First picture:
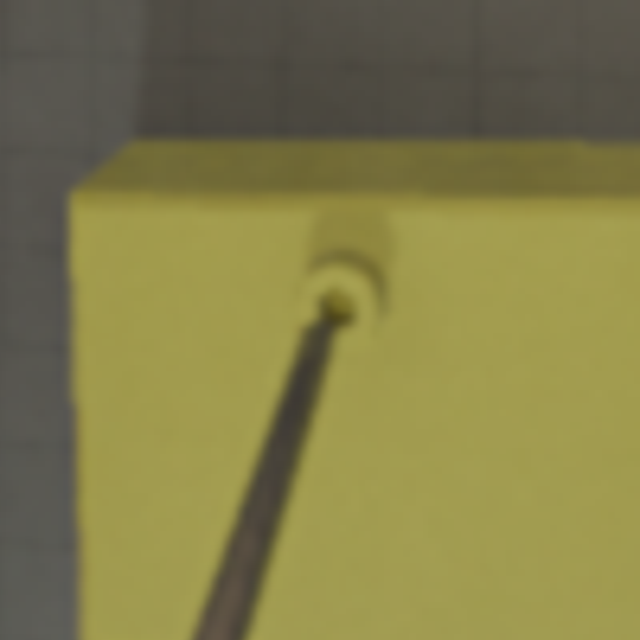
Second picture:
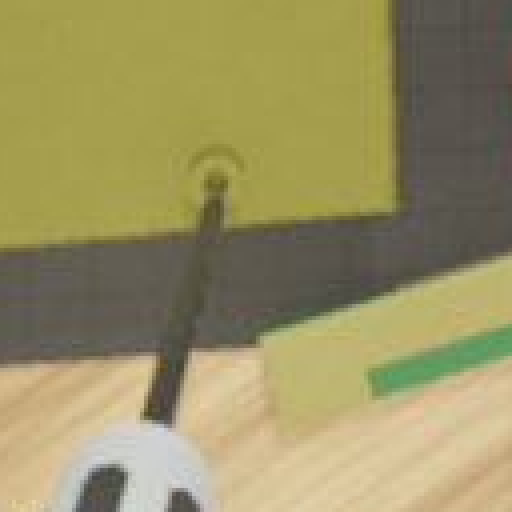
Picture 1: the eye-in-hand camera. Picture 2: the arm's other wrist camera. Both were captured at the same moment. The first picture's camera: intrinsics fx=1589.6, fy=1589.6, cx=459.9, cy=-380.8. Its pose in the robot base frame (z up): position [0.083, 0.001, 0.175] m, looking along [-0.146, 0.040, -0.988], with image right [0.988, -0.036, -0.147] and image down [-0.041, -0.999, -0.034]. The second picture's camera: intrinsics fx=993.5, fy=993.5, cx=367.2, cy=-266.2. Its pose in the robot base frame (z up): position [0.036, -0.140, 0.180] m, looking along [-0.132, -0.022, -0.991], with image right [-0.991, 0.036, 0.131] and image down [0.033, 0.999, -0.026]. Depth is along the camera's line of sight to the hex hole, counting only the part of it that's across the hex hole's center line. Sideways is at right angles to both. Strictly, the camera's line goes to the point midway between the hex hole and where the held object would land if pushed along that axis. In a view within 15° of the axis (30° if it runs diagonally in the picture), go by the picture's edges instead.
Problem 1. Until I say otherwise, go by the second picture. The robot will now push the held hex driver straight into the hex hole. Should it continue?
No. Swing the held hex driver's back end 5° to the right, pivoting on its tip. Then push it straight in.
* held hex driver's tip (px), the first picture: x=320, y=335
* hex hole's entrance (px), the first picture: x=335, y=310
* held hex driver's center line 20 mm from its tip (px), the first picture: x=288, y=430
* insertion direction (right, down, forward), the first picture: [0.15, 0.03, 0.99]
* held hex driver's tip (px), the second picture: x=214, y=204
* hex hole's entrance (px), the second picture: x=216, y=184
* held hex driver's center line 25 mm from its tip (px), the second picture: x=194, y=279
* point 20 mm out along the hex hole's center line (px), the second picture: x=213, y=239
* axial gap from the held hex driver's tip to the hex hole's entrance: 7 mm
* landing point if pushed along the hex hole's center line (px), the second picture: x=215, y=186
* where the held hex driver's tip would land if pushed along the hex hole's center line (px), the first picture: x=335, y=307
